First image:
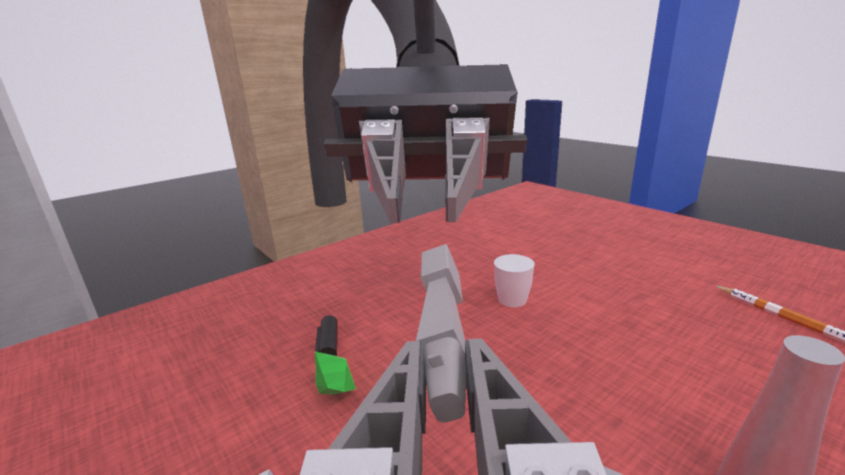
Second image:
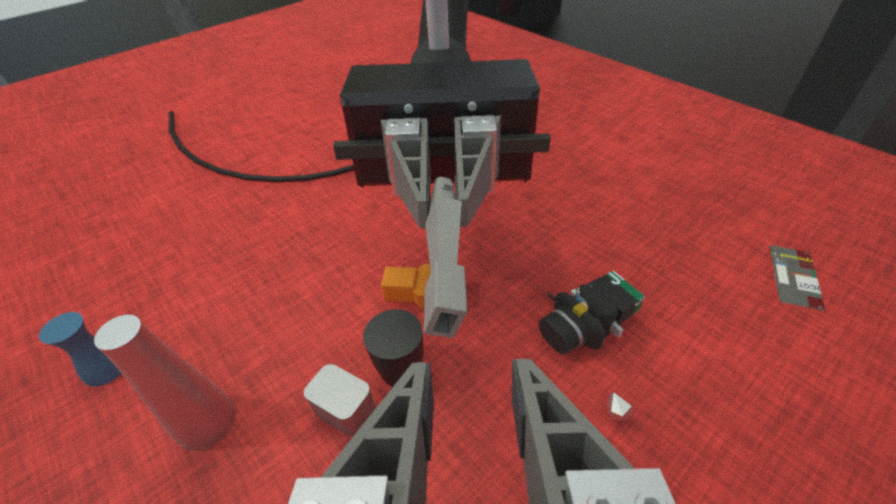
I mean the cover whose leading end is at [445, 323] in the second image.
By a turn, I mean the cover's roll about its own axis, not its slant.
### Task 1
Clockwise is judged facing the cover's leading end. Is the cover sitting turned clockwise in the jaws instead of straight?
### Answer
yes

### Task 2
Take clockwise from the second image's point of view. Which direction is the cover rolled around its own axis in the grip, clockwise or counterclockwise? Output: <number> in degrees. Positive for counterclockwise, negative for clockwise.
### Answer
-19

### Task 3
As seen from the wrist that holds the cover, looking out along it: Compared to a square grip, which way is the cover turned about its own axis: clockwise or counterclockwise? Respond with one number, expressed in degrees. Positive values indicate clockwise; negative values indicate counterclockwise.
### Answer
-19
